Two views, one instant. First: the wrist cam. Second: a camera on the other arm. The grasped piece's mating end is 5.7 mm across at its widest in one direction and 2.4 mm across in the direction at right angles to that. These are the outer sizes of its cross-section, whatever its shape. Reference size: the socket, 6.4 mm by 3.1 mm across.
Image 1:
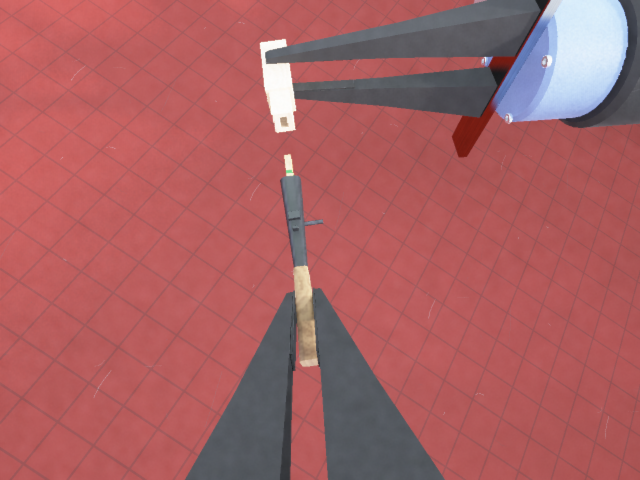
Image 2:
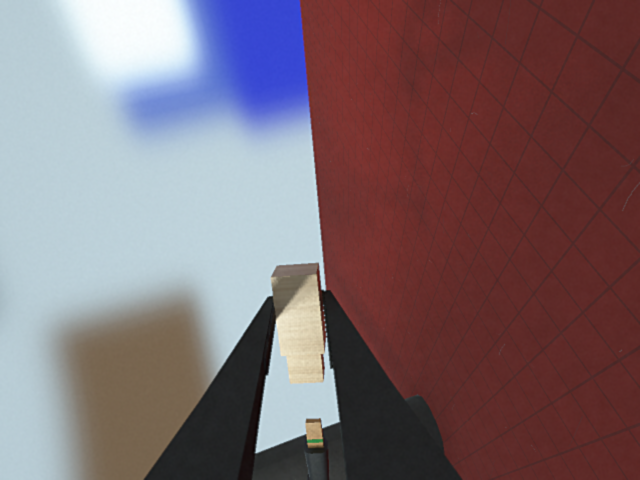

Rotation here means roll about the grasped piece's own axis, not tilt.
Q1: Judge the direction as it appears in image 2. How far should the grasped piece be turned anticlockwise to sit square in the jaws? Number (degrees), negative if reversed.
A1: 0
